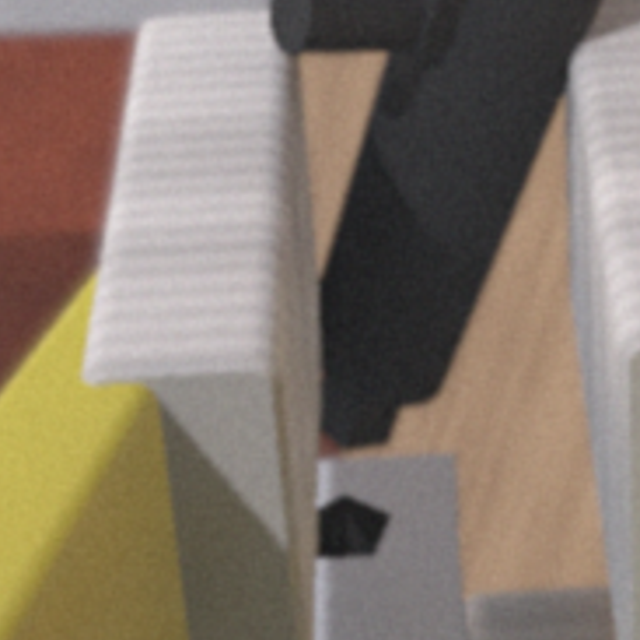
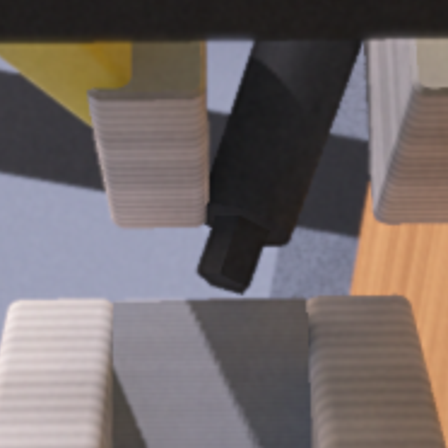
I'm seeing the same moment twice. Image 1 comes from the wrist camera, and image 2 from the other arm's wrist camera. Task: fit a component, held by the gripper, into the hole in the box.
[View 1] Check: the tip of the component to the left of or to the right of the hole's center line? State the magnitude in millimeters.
right, 0.9 mm

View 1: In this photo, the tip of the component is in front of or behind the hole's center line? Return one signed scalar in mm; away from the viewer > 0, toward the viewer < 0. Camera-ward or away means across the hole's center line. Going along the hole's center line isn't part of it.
+2.7

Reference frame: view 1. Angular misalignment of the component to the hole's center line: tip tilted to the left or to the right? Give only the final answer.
left

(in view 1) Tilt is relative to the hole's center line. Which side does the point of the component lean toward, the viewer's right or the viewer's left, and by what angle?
The viewer's left, 20°

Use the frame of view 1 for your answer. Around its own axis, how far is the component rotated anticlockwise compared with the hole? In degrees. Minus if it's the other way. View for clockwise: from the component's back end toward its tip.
+28

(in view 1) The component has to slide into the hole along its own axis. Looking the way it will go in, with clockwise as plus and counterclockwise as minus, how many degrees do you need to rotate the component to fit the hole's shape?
+28°

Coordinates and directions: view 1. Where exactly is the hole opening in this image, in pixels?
(343, 528)

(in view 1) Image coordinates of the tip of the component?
(349, 426)

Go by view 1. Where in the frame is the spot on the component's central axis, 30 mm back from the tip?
(486, 37)

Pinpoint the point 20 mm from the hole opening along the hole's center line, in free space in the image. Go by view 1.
(322, 275)

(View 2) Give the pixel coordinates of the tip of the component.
(223, 283)

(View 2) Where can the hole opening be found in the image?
(216, 338)

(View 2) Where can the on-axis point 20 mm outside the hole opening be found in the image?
(213, 135)

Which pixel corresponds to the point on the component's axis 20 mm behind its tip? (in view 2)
(288, 98)

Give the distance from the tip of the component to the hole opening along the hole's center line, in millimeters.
6.0 mm

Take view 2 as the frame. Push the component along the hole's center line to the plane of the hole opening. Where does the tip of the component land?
(224, 345)

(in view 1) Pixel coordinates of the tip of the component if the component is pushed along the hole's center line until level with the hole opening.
(355, 498)
